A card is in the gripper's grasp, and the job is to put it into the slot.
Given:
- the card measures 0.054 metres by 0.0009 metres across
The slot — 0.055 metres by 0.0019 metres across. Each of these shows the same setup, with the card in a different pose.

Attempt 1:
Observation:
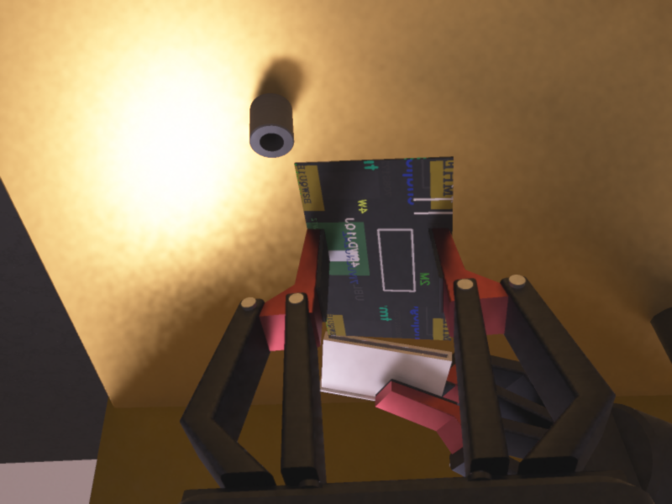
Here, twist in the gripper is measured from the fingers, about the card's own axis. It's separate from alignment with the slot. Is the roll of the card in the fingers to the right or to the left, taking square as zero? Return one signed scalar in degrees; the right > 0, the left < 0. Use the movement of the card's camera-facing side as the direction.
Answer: -9.2
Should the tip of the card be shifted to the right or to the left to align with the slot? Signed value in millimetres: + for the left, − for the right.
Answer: -0.2
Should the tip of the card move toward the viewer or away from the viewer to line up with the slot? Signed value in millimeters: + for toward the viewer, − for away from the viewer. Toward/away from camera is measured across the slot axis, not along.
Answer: -3.3
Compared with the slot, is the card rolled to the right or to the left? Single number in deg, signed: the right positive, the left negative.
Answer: -0.1
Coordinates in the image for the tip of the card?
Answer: (388, 337)

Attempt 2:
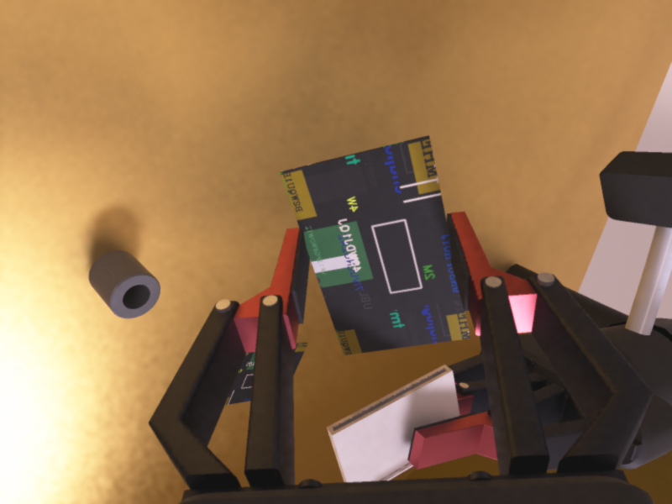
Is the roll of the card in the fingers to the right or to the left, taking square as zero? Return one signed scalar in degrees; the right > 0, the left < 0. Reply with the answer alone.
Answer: -5.6
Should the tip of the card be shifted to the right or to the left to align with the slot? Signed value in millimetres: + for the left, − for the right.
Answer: 10.3
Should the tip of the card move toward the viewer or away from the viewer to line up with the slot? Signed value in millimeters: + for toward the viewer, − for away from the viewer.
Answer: 11.2
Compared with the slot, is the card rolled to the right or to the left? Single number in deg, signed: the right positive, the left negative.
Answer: -33.6
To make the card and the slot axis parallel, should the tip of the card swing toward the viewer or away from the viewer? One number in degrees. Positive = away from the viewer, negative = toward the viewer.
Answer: -1.4
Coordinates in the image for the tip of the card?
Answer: (405, 346)

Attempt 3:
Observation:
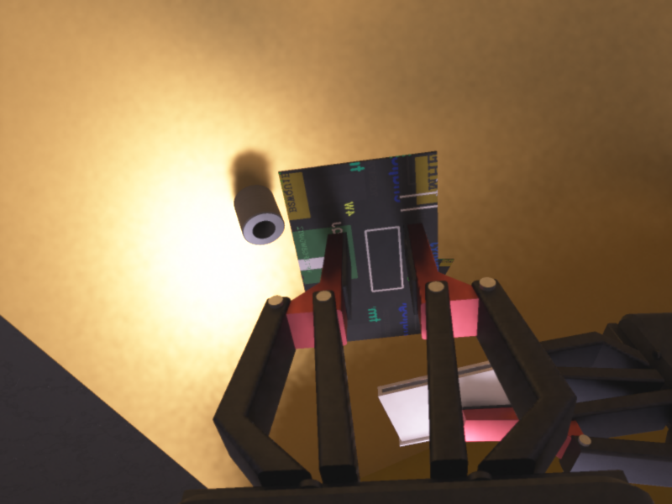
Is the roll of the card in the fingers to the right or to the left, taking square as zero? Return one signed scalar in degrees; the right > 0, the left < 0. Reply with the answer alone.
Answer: 2.5
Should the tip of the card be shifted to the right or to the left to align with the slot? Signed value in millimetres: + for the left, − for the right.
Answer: -18.9
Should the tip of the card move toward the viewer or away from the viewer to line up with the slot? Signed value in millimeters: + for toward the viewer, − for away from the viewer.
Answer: 15.1
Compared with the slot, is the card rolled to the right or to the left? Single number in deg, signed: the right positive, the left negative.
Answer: 2.5
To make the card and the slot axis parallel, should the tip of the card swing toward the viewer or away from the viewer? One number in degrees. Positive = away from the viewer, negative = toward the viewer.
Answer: -5.1
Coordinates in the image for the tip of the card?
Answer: (377, 338)
